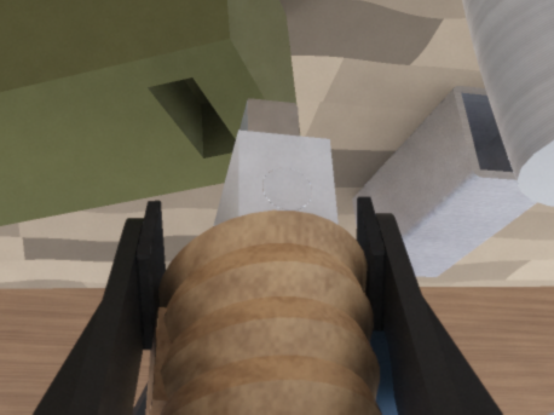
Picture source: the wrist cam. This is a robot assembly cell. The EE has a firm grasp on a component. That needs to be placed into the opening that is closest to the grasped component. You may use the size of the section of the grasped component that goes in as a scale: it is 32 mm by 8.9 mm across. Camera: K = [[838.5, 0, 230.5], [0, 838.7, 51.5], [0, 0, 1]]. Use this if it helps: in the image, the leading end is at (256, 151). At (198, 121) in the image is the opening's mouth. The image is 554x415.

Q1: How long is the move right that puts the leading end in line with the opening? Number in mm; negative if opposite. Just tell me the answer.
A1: -11

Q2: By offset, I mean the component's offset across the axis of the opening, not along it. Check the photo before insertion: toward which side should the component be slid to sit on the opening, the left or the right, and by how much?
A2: The left, 11 mm

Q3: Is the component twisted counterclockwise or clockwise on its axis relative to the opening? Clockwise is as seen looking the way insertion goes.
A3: Clockwise

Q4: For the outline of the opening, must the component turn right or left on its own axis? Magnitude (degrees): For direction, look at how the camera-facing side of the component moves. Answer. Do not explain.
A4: Left, 27.0°

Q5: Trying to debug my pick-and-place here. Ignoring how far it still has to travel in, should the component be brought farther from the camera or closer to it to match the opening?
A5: Farther

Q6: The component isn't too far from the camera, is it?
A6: No, it isn't.

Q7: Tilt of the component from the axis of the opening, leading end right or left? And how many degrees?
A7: Right, 3.2°

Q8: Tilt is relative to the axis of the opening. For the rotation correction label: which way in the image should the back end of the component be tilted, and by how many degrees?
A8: Right, 3.2°

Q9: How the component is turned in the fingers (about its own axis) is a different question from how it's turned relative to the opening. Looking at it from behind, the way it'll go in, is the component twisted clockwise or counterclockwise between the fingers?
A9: clockwise

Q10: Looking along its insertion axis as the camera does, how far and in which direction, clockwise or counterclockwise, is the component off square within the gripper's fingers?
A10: It's 11.1° clockwise off square in the fingers.

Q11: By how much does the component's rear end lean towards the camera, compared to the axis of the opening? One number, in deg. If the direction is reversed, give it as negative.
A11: 9.4

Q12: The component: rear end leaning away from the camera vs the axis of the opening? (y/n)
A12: No

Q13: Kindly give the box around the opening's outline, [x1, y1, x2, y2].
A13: [147, 77, 243, 158]

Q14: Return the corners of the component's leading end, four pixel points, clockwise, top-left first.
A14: (247, 98), (295, 103), (263, 198), (222, 194)

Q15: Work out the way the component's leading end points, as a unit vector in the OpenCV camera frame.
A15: [0.00, -0.73, 0.69]

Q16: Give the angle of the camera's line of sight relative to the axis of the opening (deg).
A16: 60.5°

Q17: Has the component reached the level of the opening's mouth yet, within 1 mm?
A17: No

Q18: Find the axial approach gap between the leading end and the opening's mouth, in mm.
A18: 11 mm

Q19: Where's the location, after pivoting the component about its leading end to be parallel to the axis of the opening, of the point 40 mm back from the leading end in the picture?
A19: (274, 372)

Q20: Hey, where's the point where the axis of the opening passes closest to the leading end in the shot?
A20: (200, 171)

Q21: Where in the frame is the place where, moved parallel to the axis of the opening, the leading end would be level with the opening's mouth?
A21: (251, 100)

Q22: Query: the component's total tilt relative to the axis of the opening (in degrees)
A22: 9.9°

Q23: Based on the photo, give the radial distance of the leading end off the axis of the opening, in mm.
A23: 13 mm
